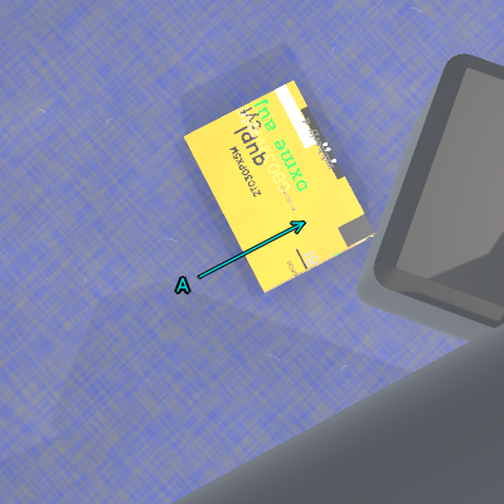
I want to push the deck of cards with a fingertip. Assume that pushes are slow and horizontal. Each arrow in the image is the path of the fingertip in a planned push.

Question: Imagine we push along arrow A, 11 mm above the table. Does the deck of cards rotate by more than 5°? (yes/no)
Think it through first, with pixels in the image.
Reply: The push goes from (199, 276) to (303, 223).
In the image, it goes mostly right.
The center of mass is at (279, 187).
The push's line passes below the center of mass.
Pushing right, below the center of mass, turns it counterclockwise.
Answer: yes
